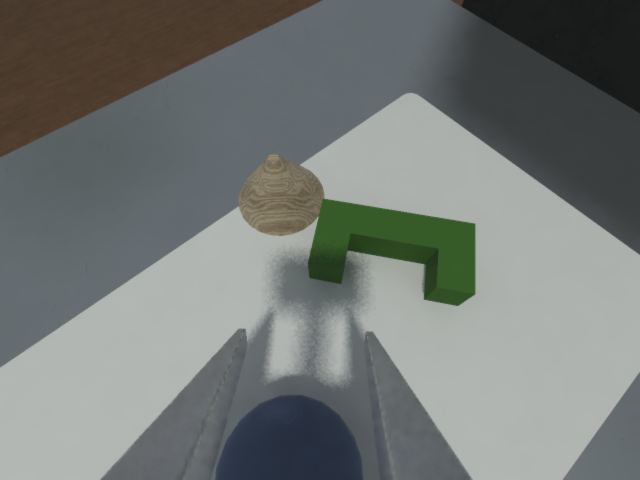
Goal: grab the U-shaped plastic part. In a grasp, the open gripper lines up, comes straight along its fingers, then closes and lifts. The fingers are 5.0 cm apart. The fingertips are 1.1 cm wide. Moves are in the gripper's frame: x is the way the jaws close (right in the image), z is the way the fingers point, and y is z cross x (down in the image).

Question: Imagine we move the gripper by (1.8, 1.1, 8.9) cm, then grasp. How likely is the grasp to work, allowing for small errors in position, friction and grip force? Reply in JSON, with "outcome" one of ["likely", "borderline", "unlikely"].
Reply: {"outcome": "likely"}

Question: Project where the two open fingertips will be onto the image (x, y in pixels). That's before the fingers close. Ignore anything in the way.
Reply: (303, 261) and (376, 263)

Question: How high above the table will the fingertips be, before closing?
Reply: 2.3 cm

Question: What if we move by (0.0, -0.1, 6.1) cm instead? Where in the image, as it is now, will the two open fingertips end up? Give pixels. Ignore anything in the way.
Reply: (269, 265) and (354, 266)

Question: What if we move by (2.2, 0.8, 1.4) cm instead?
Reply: (301, 330) and (407, 333)

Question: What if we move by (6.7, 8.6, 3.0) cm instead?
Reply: (378, 416) and (461, 419)

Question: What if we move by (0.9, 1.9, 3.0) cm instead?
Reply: (278, 327) and (373, 329)

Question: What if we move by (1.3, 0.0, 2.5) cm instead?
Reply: (285, 303) and (387, 305)

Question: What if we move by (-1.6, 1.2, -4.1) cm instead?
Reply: (174, 451) and (326, 455)

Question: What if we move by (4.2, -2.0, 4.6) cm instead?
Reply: (343, 247) and (439, 249)

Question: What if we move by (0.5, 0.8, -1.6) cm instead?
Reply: (250, 381) and (379, 384)
